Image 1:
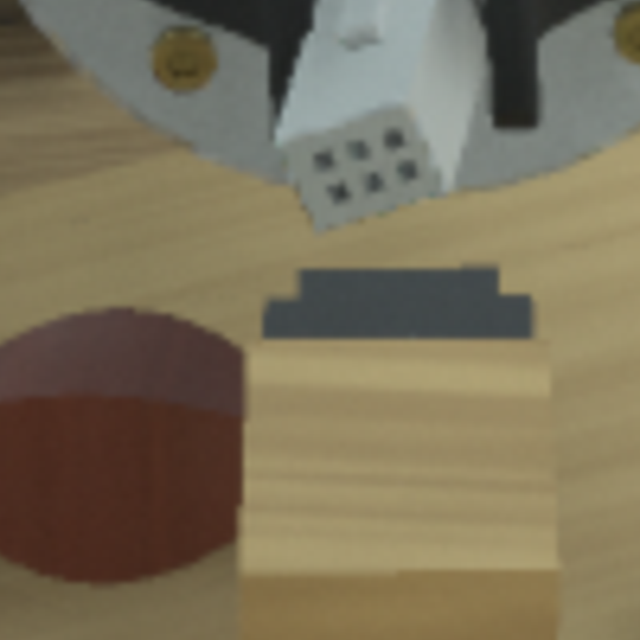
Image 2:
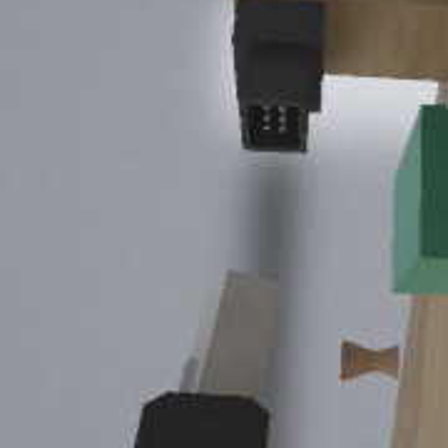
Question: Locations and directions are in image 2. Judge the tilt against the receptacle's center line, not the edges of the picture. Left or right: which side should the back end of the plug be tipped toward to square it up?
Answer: Right
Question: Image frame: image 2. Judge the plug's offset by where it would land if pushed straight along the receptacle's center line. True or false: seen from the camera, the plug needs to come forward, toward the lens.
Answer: False
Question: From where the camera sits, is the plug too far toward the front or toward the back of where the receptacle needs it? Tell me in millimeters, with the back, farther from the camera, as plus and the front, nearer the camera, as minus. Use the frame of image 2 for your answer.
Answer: -2.3 mm
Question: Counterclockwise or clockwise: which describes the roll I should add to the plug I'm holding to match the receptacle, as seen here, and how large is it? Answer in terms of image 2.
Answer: Counterclockwise, 22°.
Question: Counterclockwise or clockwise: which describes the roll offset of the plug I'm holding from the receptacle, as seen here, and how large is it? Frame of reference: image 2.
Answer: Clockwise, 22°.
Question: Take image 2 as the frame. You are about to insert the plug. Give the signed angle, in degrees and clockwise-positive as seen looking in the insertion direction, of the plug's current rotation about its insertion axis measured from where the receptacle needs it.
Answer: +22°
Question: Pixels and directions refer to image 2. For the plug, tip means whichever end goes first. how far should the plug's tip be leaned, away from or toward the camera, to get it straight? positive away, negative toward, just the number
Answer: +8°
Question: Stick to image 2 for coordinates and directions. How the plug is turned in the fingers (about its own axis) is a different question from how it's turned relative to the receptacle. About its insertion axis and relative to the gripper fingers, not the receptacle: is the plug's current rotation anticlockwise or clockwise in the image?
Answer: clockwise
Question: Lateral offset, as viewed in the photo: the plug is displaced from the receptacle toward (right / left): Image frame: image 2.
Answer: Left
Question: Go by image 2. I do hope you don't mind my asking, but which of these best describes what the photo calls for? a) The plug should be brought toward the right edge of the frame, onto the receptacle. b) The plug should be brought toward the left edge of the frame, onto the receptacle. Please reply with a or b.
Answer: a
